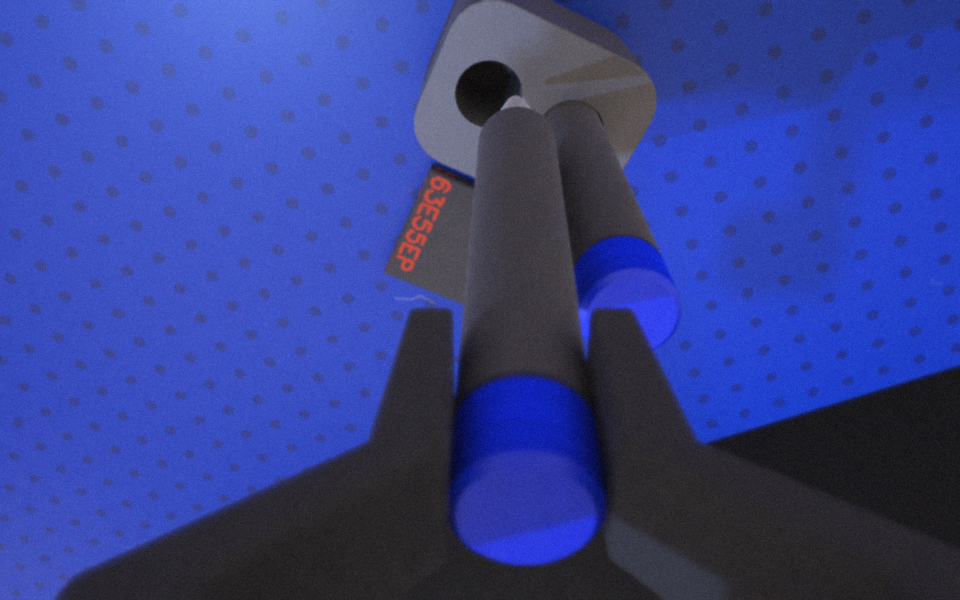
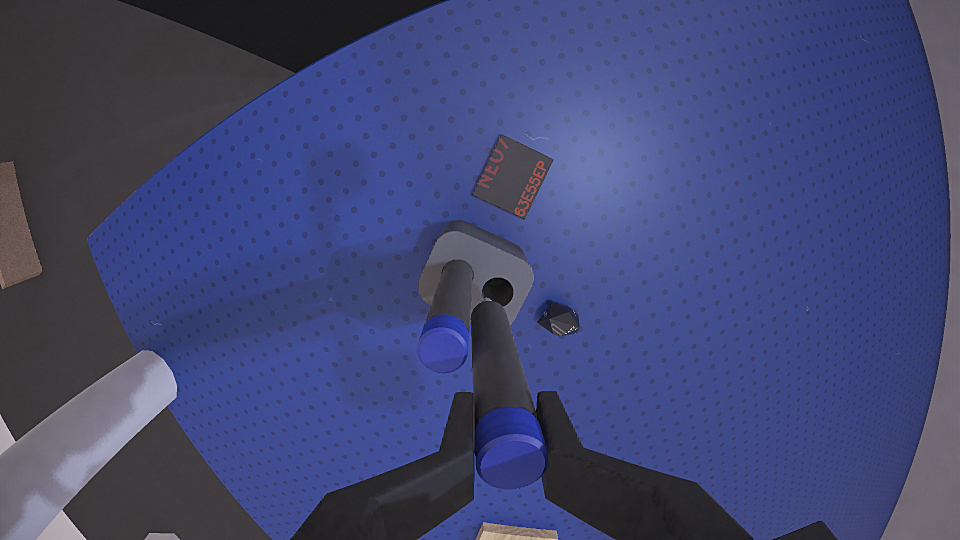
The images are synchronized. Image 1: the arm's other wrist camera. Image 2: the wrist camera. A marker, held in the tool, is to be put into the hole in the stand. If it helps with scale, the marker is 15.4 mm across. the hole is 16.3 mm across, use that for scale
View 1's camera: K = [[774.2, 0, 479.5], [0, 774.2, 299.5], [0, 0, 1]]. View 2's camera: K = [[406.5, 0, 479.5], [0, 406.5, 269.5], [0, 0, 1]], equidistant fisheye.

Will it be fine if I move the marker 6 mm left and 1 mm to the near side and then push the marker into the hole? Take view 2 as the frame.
Not yet. That move goes the wrong way. Swing the marker's tail end 2 degrees left and 2 degrees to the far side, pivoting on its leading end. Move the marker 6 mm right and 1 mm to the near side. Then push it straight in.
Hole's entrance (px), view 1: [488, 94]
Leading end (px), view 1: [515, 94]
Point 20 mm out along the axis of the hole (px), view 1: [489, 119]
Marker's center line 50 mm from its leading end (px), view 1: [517, 181]
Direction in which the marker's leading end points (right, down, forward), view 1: [0.03, -0.54, 0.84]
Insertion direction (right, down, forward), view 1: [0.00, -0.50, 0.87]
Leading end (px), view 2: [485, 297]
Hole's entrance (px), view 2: [497, 292]
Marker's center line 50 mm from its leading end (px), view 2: [491, 333]
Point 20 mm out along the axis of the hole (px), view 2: [499, 305]
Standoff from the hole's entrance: 5 mm
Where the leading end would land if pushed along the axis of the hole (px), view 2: [485, 294]
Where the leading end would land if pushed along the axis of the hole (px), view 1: [514, 89]
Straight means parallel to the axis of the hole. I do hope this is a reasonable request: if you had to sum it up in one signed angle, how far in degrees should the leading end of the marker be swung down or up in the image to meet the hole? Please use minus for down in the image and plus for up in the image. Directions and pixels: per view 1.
-3°
